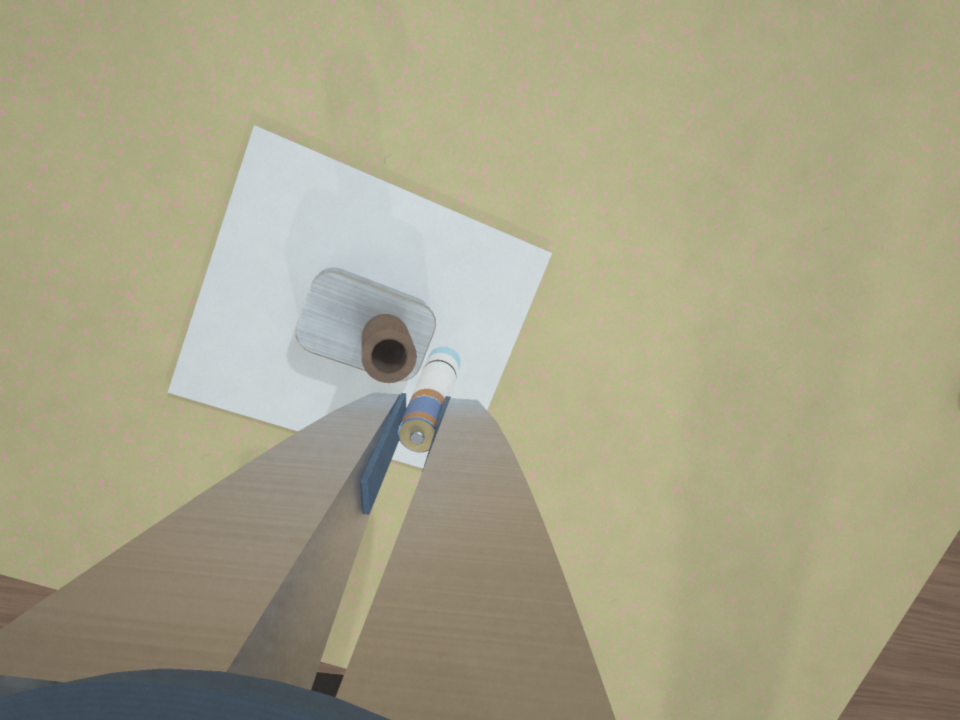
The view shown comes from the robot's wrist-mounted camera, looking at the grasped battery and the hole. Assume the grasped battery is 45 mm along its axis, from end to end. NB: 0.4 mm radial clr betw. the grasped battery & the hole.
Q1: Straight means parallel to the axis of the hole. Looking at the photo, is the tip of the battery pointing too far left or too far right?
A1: It's pointing too far right.
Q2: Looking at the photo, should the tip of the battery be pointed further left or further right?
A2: It should be pointed further left.
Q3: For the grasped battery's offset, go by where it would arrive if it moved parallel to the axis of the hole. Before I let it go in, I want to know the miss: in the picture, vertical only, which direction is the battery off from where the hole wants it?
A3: Down
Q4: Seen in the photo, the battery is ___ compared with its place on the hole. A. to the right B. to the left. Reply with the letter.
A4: A
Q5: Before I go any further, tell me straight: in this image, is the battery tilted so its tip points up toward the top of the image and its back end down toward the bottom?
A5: Yes
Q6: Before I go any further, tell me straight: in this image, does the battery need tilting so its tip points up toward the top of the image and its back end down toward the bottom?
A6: No
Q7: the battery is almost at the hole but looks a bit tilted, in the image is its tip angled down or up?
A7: its tip is angled up.
